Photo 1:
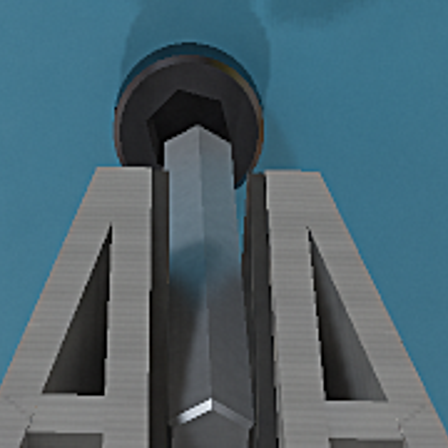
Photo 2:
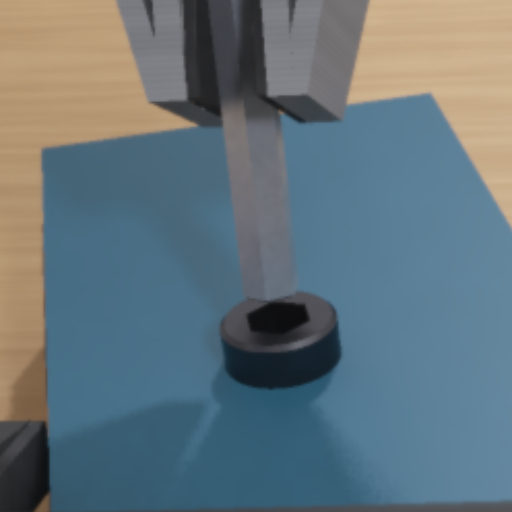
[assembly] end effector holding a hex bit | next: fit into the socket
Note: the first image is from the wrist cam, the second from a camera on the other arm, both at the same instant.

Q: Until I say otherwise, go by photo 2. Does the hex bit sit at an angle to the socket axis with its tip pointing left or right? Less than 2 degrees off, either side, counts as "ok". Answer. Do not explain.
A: ok
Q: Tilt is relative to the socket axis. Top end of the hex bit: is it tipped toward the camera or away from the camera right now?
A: away
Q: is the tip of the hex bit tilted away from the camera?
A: no
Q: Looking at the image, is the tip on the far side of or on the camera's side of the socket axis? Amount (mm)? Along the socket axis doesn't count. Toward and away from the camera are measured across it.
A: Far side, 1.4 mm
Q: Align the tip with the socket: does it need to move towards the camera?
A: Yes
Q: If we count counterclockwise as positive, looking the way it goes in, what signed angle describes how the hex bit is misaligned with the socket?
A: -16°
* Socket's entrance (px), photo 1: (188, 132)
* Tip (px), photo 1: (196, 159)
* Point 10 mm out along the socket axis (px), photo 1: (189, 176)
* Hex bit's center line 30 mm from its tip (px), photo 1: (209, 429)
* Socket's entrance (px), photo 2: (278, 317)
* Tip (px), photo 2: (271, 294)
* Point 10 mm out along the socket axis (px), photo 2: (263, 208)
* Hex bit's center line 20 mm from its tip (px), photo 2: (244, 53)
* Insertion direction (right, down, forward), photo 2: [0.04, 0.87, 0.50]
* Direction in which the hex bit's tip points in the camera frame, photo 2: [0.06, 0.94, 0.35]
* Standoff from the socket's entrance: 1.5 mm
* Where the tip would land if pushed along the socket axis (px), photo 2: (273, 309)
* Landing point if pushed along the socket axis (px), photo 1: (196, 153)
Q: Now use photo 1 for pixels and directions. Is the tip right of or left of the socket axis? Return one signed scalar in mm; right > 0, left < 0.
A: 0.5
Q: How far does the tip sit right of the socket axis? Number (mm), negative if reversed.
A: 0.5
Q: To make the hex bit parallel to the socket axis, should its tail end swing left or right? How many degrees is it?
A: Left, 1 degree
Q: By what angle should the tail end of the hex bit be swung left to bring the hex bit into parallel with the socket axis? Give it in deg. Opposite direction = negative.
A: 1
